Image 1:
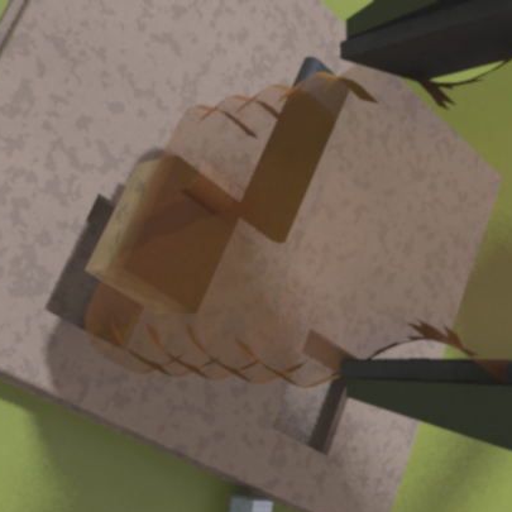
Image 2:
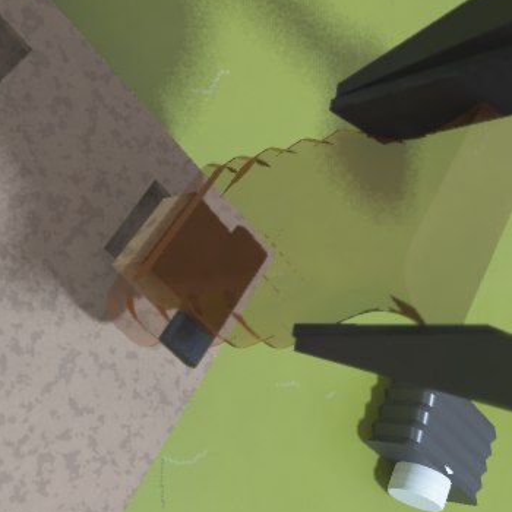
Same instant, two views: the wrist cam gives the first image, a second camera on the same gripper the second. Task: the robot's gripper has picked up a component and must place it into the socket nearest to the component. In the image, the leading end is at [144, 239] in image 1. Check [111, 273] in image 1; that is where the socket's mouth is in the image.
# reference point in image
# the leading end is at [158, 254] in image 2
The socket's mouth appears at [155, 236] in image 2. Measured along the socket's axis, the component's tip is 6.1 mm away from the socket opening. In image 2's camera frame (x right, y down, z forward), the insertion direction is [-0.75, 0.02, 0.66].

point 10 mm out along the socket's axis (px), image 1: [144, 271]
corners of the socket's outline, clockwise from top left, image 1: [98, 192], [173, 240], [124, 351], [43, 309]
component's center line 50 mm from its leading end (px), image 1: [363, 216]
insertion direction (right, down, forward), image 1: [-0.71, -0.03, 0.71]
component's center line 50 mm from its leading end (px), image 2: [332, 230]
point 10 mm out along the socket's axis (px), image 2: [182, 232]
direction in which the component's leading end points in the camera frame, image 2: [-0.75, 0.01, 0.67]
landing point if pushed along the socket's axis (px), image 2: [142, 257]
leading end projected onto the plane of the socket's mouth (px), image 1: [124, 241]
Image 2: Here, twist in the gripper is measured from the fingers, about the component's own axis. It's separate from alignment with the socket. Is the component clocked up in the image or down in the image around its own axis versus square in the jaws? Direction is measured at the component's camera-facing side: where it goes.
up
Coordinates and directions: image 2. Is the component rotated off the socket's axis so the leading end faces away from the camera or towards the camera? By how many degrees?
away, 0.3°
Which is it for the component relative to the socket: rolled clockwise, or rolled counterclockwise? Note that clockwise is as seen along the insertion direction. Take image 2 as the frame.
clockwise
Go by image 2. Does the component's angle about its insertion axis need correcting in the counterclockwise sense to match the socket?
Yes.
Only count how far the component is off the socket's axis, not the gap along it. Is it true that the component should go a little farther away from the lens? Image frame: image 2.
Yes
